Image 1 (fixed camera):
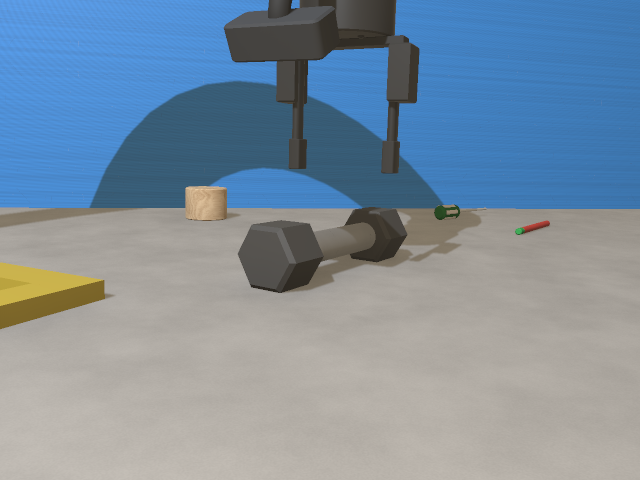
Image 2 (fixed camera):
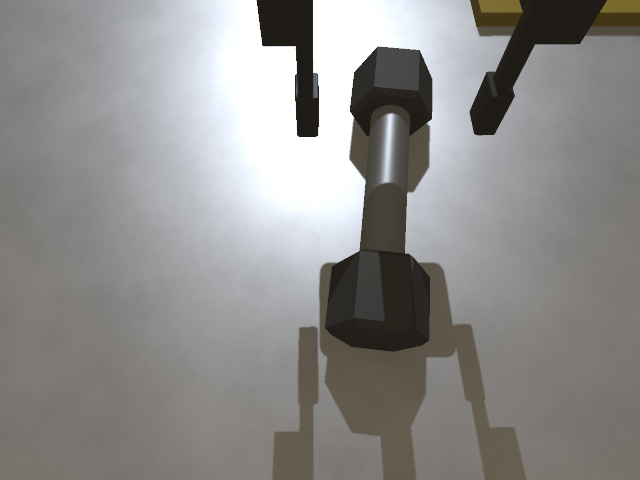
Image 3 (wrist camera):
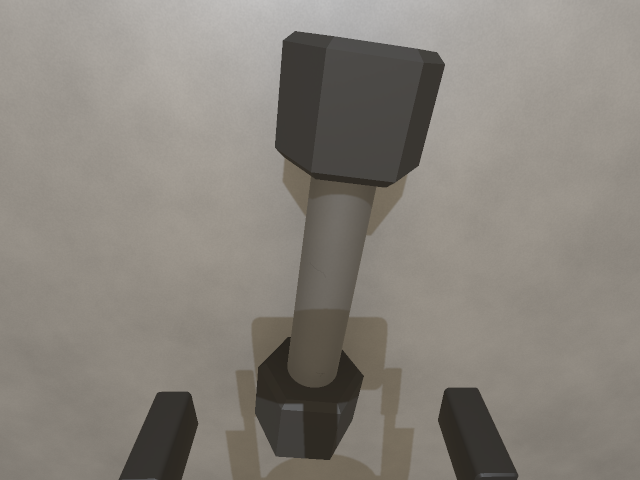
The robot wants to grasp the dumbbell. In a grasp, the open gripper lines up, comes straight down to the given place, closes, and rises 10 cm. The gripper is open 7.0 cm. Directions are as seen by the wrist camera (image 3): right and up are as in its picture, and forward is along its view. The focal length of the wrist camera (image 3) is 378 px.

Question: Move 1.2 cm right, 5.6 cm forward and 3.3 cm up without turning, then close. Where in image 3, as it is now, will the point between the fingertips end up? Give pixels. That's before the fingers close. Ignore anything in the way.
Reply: [346, 273]

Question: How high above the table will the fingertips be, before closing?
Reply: 1.5 cm

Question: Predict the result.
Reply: It's held firmly, and lifts cleanly.

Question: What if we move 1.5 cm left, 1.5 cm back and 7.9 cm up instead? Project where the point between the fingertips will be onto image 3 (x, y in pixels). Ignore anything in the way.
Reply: [255, 113]

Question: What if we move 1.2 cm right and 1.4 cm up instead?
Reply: [360, 358]

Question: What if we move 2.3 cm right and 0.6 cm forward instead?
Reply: [395, 397]
